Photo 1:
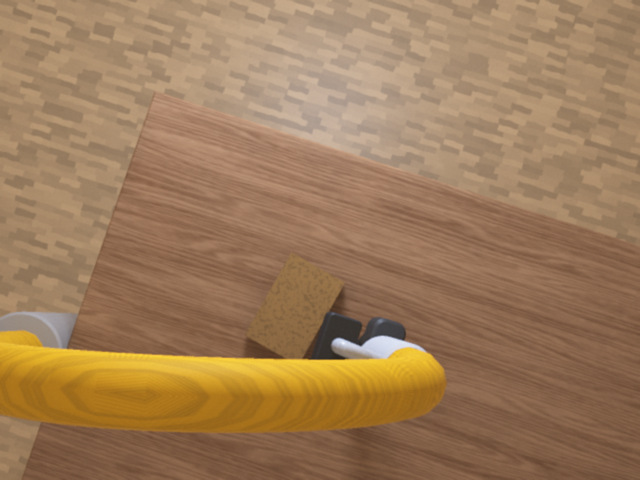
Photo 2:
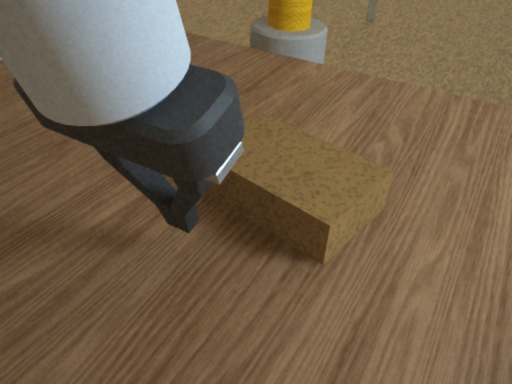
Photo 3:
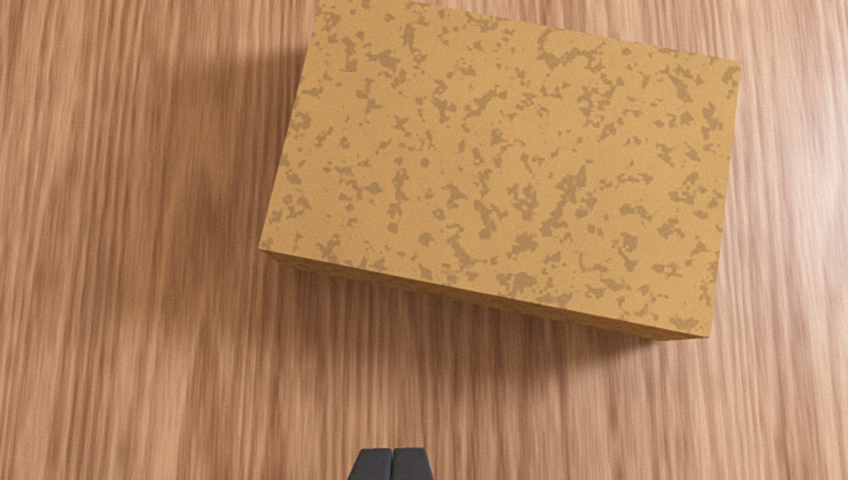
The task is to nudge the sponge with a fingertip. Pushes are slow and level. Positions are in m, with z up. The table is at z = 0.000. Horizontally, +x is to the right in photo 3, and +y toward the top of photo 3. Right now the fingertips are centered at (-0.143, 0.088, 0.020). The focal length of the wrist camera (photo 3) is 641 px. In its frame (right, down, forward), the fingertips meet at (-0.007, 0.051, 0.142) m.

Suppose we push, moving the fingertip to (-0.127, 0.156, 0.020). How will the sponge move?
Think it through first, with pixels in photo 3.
The push goes from (393, 470) to (465, 176).
In photo 3, it goes mostly up.
The center of mass is at (499, 170). Projected to the push's height, it's at (502, 163).
The push's line passes left of the center of mass.
Pushing up, left of the center of mass, turns it clockwise.
Answer: It slides, and turns clockwise by about 5° (seen from above).
